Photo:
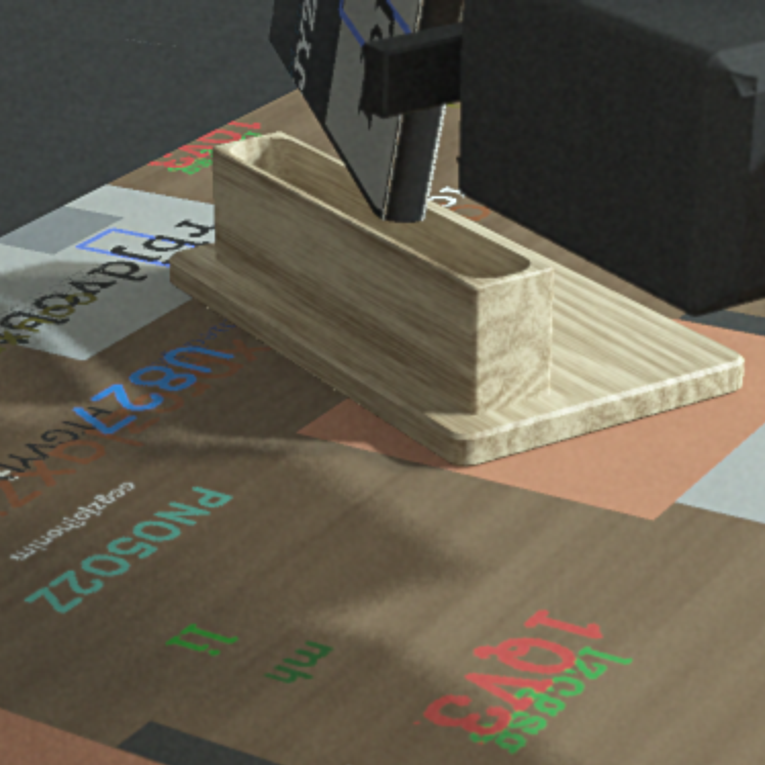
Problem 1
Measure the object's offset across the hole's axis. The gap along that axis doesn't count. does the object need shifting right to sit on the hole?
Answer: yes

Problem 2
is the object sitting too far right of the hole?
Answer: no

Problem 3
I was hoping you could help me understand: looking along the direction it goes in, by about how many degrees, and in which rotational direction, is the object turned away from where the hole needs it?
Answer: 16° clockwise

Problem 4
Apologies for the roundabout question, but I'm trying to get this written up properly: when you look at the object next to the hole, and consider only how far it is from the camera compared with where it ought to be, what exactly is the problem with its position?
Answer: It's too far from the camera

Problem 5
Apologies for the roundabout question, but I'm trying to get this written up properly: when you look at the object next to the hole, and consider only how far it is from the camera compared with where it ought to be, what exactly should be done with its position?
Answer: Move it closer to the camera

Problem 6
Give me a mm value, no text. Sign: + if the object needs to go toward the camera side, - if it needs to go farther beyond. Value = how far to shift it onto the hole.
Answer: 10.1

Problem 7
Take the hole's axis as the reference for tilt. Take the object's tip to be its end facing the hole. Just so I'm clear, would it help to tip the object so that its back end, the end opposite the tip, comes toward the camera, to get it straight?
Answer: No

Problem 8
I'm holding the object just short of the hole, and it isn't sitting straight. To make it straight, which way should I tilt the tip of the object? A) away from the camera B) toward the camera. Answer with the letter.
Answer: B

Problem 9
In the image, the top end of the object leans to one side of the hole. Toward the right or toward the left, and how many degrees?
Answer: Toward the right, 9°
